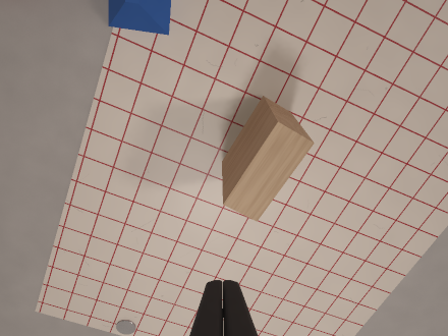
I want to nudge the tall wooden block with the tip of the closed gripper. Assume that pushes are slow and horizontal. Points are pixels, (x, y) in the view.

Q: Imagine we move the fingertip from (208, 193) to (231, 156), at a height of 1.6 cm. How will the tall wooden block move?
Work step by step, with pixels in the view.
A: In the view, it goes mostly up.
The center of mass is at (260, 153). Projected to the push's height, it's at (257, 143).
The push's line passes left of the center of mass.
Pushing up, left of the center of mass, turns it clockwise.
Answer: It slides, and turns clockwise by about 10° (seen from above).
